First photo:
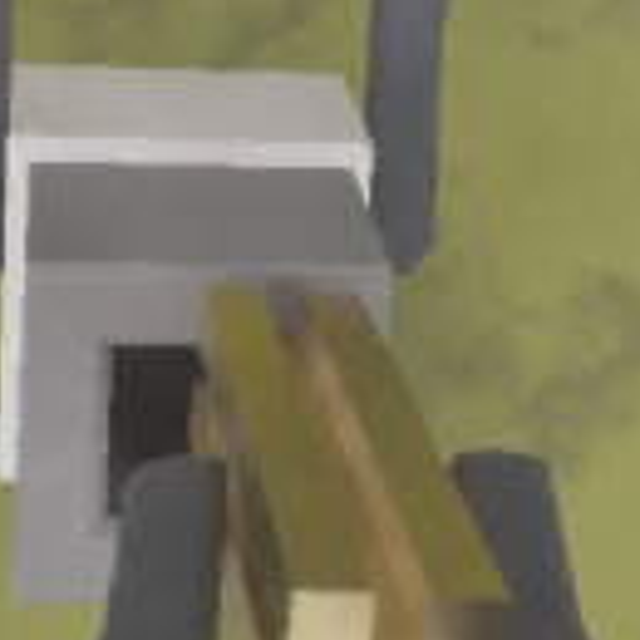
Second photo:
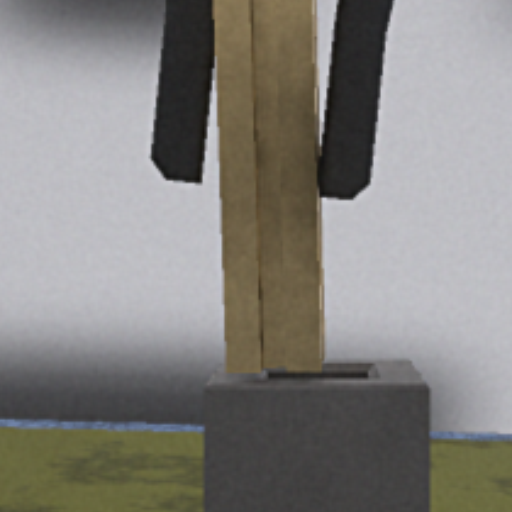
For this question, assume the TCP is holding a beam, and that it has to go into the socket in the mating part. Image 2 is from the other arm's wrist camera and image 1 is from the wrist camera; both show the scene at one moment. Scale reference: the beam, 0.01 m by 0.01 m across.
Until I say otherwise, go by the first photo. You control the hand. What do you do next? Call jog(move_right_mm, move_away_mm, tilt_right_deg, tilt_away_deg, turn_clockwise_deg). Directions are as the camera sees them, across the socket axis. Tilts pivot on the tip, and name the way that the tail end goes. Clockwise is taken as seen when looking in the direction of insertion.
jog(-5.4, 4.6, -2, 3, -3)

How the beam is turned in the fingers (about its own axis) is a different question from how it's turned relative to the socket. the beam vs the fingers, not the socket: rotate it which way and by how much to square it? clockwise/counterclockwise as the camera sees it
counterclockwise, 7°

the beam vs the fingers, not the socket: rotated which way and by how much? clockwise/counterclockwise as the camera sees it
clockwise, 7°
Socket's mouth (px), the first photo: (201, 438)
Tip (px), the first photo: (273, 365)
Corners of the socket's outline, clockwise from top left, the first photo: (112, 349), (299, 351), (288, 524), (104, 524)
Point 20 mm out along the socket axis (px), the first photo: (222, 585)
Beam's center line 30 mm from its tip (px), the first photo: (342, 560)
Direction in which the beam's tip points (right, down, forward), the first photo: [-0.15, -0.14, 0.98]
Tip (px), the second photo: (277, 363)
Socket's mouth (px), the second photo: (316, 370)
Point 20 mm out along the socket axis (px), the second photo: (316, 193)
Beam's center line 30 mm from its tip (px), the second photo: (269, 83)
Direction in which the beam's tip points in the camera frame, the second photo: [0.02, 0.99, 0.11]
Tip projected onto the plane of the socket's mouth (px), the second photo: (277, 377)
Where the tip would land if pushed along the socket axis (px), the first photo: (271, 356)

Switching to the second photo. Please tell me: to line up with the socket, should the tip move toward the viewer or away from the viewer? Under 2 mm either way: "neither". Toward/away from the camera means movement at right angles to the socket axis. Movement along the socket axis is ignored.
Away

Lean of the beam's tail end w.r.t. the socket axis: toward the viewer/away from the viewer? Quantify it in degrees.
Toward, 3°

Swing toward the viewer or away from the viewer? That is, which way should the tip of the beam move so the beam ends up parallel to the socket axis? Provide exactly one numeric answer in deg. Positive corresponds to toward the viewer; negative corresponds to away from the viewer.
3
